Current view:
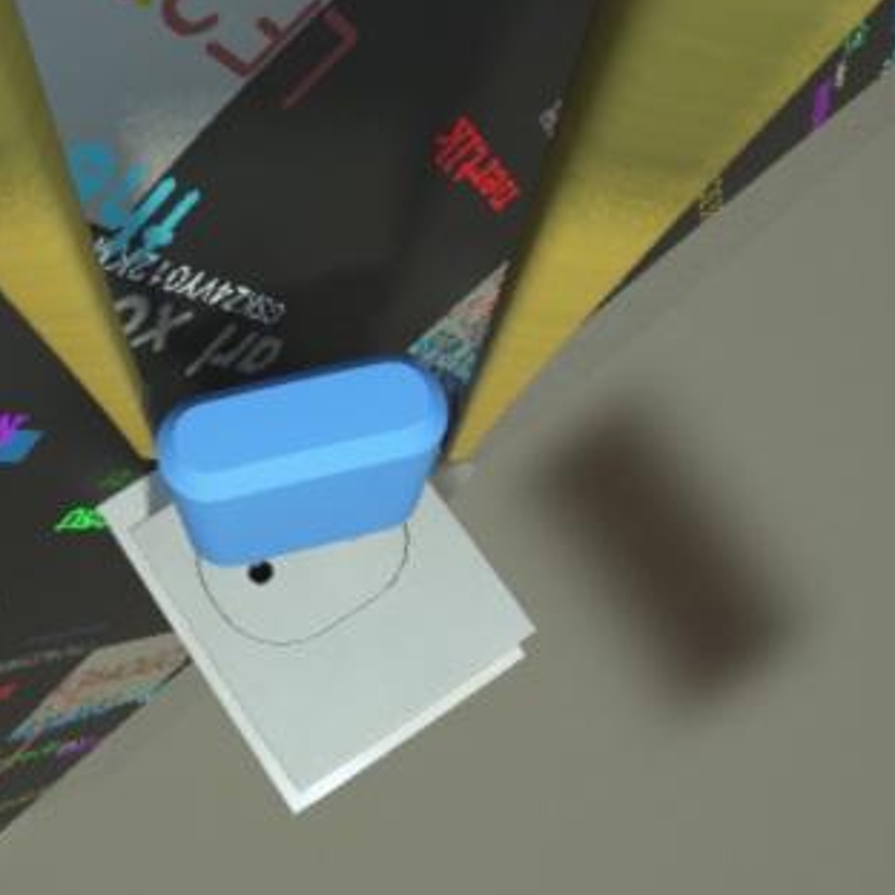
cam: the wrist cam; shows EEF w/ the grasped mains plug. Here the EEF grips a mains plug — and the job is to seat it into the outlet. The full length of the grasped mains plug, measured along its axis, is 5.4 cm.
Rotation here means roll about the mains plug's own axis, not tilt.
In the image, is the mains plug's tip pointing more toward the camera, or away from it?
away

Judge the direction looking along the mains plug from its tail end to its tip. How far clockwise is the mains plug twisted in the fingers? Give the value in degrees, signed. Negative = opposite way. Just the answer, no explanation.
-15

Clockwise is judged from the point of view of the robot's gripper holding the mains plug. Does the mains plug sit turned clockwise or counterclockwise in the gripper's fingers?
counterclockwise

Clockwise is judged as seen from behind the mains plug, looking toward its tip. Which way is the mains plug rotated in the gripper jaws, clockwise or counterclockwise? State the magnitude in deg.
counterclockwise, 15°
